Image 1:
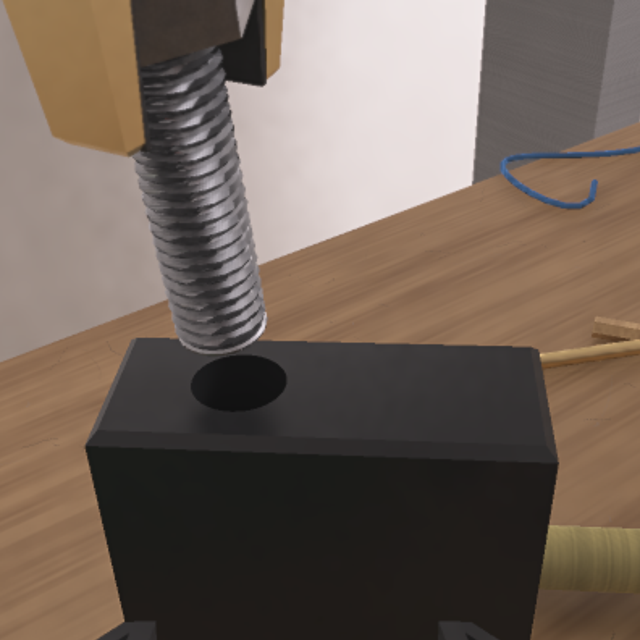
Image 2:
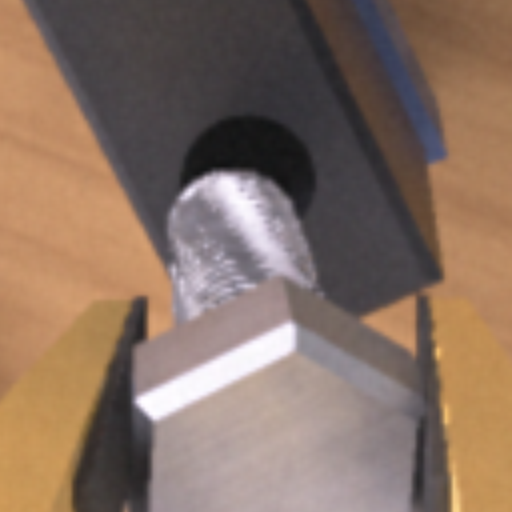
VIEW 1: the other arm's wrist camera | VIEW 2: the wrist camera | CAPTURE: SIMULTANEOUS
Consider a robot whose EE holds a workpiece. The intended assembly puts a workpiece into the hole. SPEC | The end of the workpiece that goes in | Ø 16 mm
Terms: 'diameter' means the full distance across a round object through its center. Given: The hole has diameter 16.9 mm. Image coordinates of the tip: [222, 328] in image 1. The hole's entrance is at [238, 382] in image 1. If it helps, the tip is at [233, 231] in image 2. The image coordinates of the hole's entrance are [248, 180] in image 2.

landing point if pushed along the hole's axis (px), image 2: [238, 206]

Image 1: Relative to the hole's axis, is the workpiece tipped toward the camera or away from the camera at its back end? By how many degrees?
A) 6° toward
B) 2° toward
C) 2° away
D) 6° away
A
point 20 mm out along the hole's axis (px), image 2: [238, 233]
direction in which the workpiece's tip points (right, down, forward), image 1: [0.11, 0.73, 0.67]

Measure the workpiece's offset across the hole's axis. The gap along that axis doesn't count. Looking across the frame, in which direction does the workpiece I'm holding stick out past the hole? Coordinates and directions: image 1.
To the left.

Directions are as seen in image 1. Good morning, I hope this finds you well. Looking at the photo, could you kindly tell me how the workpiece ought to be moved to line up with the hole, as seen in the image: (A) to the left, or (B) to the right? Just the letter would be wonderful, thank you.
B
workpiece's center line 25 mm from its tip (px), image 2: [247, 308]

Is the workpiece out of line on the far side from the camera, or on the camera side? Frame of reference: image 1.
On the far side from the camera, 3.2 mm.
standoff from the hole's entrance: 9.3 mm

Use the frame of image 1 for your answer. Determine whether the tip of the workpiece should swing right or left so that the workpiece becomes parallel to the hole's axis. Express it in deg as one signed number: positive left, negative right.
5
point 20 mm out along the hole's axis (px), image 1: [229, 282]
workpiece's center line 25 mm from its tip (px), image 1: [195, 202]
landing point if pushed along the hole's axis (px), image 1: [227, 372]
